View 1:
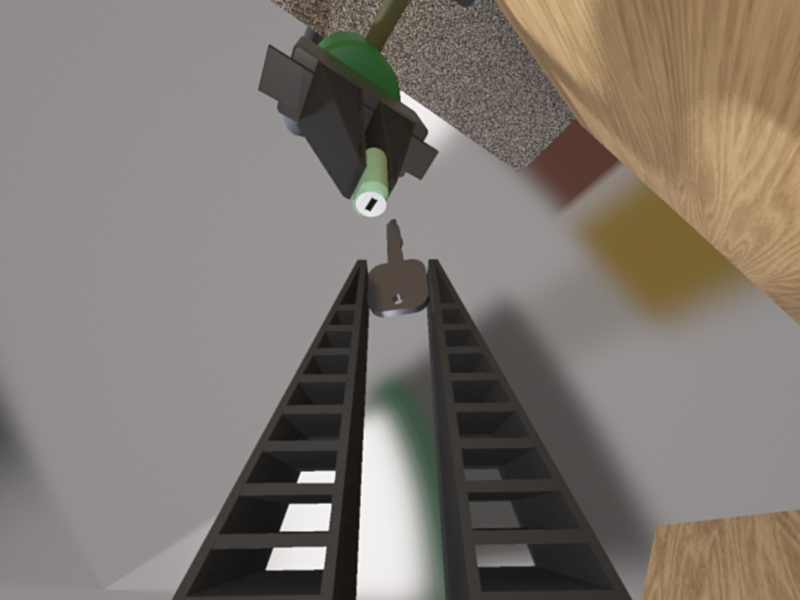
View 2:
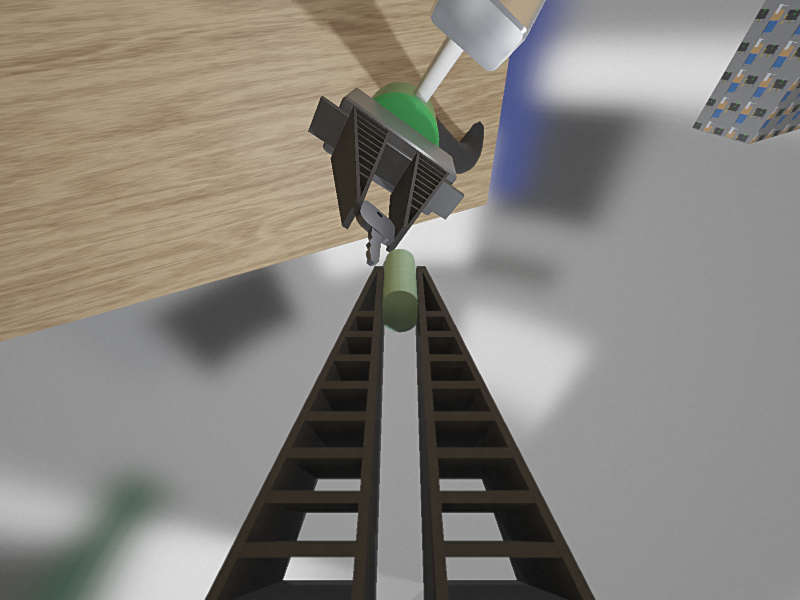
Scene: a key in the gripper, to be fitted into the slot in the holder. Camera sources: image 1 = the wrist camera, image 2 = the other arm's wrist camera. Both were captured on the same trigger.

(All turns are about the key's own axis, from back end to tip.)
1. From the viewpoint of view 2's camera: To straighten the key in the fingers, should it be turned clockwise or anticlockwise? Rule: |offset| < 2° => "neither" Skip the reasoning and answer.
Anticlockwise
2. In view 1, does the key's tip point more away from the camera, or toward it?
Away
